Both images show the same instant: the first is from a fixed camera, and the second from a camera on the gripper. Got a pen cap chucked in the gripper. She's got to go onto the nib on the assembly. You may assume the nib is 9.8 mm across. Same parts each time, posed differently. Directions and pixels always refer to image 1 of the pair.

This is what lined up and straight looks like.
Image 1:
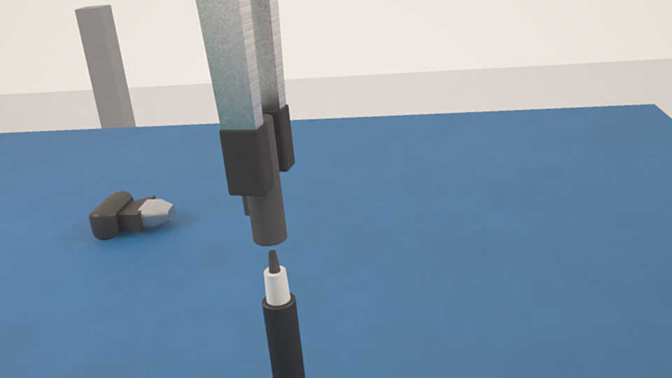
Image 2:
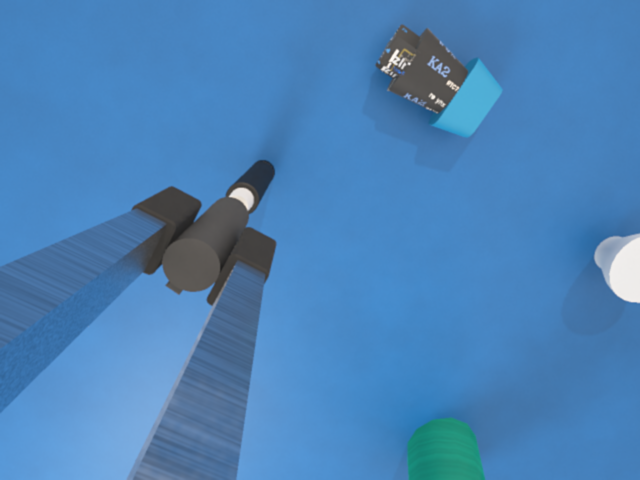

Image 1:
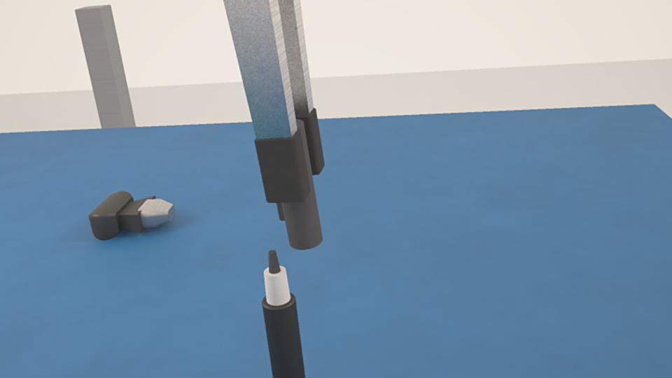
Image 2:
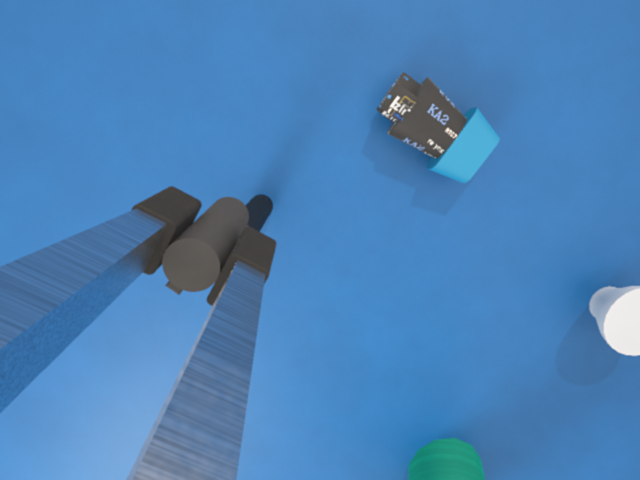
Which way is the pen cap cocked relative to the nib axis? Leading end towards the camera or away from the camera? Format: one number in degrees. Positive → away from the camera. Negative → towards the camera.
1
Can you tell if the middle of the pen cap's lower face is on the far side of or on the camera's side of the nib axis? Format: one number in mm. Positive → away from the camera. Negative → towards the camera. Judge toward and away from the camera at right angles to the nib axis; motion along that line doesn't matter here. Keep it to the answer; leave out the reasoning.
0.1
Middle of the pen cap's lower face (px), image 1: [306, 241]

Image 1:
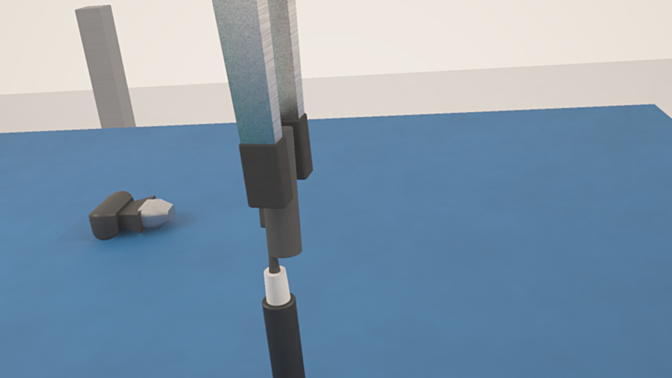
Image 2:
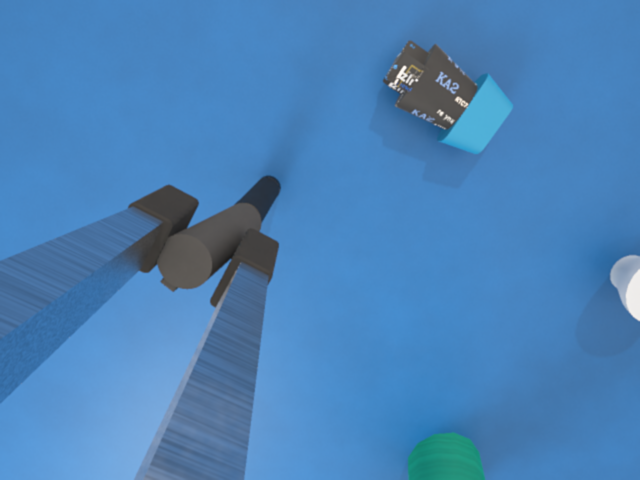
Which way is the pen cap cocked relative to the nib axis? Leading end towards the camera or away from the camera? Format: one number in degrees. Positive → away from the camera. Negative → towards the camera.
-6
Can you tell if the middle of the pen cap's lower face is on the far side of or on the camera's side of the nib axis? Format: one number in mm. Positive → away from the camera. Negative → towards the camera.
-3.6
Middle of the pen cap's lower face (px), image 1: [285, 251]

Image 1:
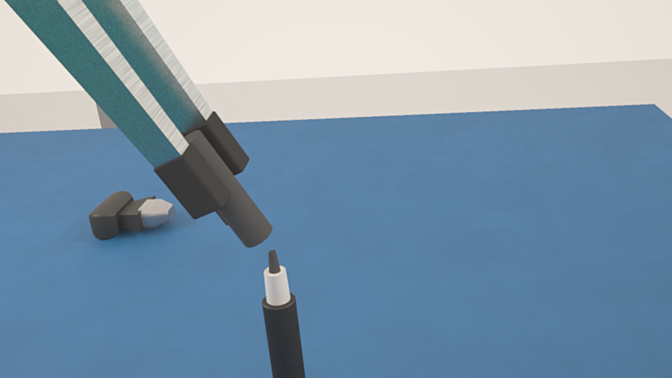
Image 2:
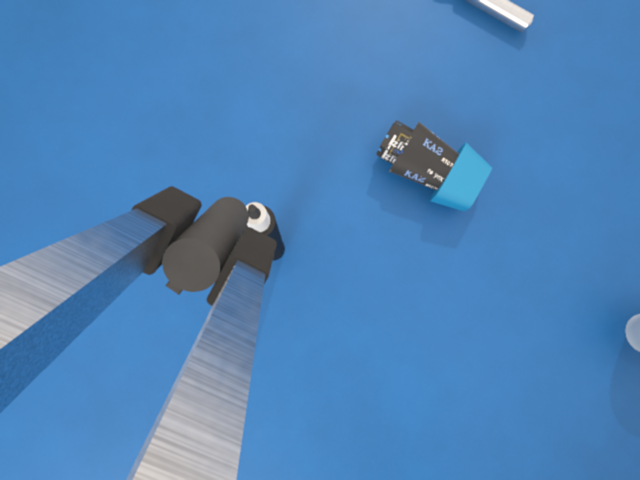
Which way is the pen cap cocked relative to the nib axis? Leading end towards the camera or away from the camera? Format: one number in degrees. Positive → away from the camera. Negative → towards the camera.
2
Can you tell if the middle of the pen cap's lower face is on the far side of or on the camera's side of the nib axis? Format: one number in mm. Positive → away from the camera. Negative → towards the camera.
6.8
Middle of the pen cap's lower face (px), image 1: [258, 236]
